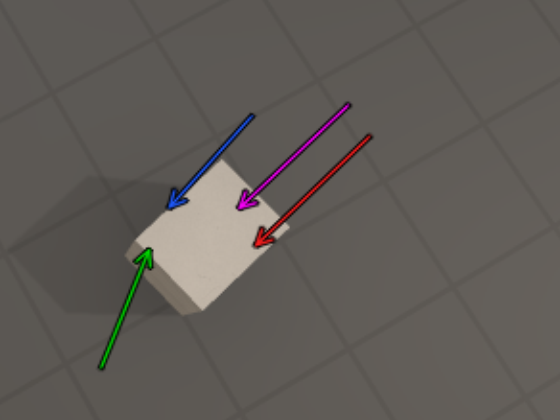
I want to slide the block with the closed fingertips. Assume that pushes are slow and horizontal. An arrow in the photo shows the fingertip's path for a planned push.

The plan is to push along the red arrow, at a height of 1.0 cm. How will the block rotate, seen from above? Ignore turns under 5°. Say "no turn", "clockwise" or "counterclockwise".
clockwise
